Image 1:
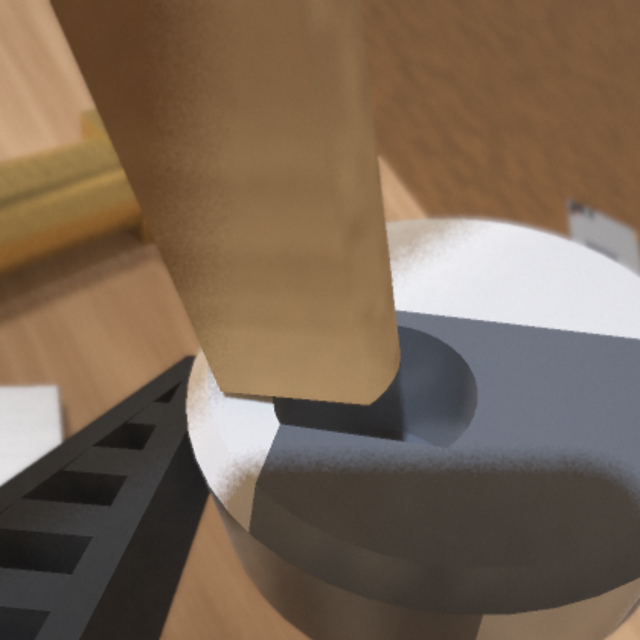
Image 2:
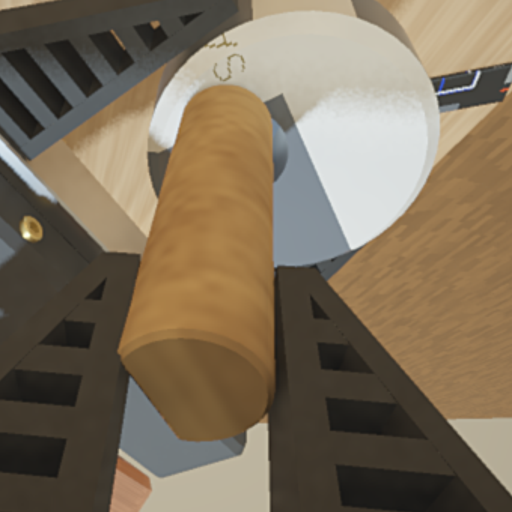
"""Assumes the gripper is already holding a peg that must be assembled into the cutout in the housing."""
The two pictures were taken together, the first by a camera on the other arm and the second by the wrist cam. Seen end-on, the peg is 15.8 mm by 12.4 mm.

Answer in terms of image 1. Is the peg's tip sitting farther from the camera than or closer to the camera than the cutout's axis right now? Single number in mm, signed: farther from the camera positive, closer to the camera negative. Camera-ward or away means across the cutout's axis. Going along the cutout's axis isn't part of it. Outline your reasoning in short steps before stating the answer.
Image 1: tip at [310, 366], cutout at [375, 388]
Image 2: tip at [224, 130], cutout at [236, 156]
Let g be the gap along the axis, d the offset away from image 1's camera, and s the offset to the right in image 1
s ≈ -5.5 mm
In image 1 it looks 2.0 mm out along the axis: 0.71 g + 0.7 d + 0.05 s = 2.0
In image 2 it looks -4.1 mm out along the axis: 0.52 g - 0.57 d + 0.64 s = -4.1
Solving: g = 1.2 mm, d = 2.1 mm
So: 2.1
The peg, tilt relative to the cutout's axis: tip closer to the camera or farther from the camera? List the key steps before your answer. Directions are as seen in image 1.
If it were straight, the peg would be seen about 48° from end-on
It's seen about 50° from end-on
Its back end leans 50 - 48 = 2° farther from the camera, so its tip points closer to the camera
So: closer
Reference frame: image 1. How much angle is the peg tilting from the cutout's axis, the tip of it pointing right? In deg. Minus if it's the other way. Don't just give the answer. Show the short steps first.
Tip at [310, 366]
20 mm back along its center line: [244, 118]
If it were straight, that would be at [275, 120]
The difference has a component of 31.8 px left
At about 16.64 px/mm, that's 31.8 / 16.64 = 1.9 mm
Its back end leans asin(1.9 / 20) = 5° that way, so its tip points right
So: 5
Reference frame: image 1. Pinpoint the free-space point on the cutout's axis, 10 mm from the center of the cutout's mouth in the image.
[373, 291]
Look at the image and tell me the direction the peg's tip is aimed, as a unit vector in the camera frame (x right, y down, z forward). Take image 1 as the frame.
[0.09, 0.64, 0.76]
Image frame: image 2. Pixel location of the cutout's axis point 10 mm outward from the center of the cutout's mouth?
[236, 188]
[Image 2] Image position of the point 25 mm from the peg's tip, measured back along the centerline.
[214, 208]
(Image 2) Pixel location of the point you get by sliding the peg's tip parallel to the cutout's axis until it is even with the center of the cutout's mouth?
[224, 127]
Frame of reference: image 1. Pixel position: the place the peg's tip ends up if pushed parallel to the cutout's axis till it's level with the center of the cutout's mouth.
[312, 376]
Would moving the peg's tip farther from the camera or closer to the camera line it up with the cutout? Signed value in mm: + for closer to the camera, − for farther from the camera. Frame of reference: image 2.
-5.5
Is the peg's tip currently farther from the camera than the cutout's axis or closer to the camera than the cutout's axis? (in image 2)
closer
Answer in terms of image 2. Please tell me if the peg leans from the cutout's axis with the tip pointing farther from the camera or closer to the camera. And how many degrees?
5° farther
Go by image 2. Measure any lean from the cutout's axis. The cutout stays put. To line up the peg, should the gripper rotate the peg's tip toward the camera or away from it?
Rotate the tip 5° toward the camera.
